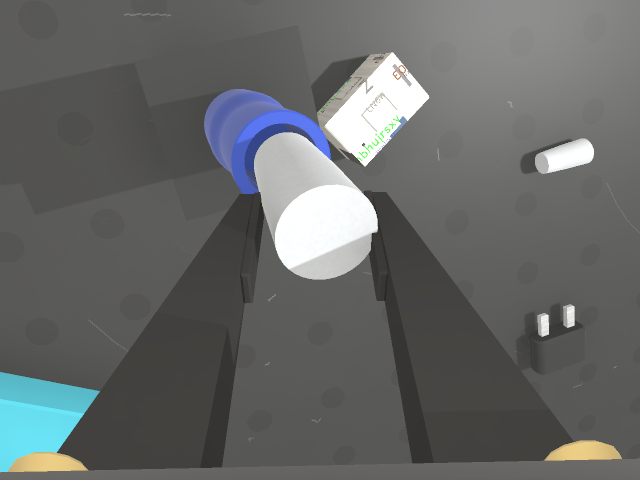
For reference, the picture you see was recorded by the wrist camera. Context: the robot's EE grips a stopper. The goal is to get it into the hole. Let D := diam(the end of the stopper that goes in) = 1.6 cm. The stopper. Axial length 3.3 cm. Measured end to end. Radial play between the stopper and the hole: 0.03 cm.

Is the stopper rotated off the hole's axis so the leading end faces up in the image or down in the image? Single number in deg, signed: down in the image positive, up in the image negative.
-11
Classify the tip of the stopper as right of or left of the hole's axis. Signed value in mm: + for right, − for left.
0.3
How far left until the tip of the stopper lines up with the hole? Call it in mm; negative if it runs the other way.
0.3
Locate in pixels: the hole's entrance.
(282, 162)
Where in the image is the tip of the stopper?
(286, 164)
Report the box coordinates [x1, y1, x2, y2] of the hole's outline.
[244, 123, 319, 198]
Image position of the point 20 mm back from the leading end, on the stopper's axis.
(308, 202)
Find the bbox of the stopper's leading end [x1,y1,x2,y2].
[254, 132, 317, 193]
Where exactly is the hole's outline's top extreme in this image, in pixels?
(281, 123)
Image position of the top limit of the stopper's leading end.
(286, 132)
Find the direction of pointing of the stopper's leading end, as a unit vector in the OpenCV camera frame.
[-0.26, -0.47, 0.84]
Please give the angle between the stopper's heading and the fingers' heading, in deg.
15°
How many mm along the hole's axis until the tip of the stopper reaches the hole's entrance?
Unclear from nearly end-on: probably 0 to 7 mm. A side view would help.
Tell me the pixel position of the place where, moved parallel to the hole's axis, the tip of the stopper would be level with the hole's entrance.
(283, 162)
